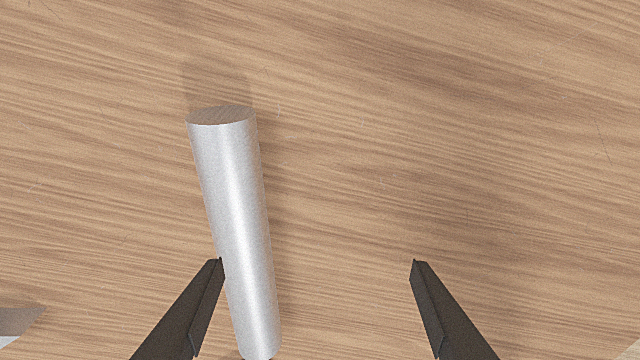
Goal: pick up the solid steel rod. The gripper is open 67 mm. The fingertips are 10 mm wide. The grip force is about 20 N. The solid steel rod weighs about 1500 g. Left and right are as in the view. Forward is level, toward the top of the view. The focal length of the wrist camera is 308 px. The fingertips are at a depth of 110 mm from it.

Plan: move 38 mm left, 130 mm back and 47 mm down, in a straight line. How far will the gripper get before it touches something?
All the way

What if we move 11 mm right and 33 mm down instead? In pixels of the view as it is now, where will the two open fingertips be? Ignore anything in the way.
(268, 213) and (416, 215)

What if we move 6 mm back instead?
(226, 280) and (408, 282)

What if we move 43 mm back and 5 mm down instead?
(241, 330) and (393, 332)

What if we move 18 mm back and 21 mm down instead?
(242, 263) and (393, 265)
